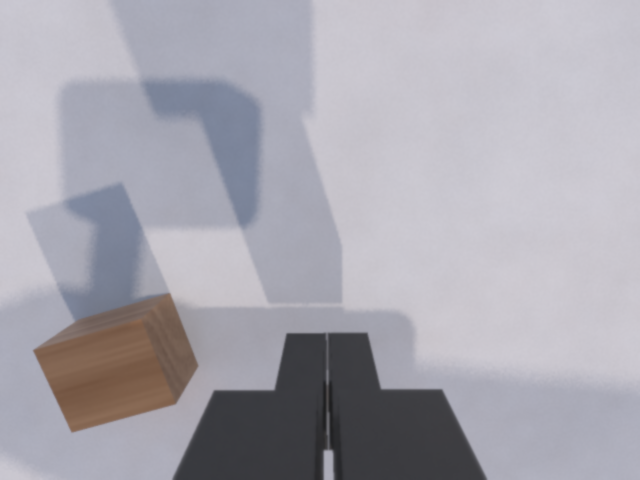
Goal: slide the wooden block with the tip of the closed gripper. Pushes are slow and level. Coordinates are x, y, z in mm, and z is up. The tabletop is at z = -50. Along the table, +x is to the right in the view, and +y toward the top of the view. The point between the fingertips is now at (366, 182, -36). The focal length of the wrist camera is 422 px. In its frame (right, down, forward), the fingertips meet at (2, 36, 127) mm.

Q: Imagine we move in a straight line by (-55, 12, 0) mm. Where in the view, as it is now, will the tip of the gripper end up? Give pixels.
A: (140, 323)

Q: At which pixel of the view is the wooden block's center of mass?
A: (123, 358)

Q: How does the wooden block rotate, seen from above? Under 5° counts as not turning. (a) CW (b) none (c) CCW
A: c
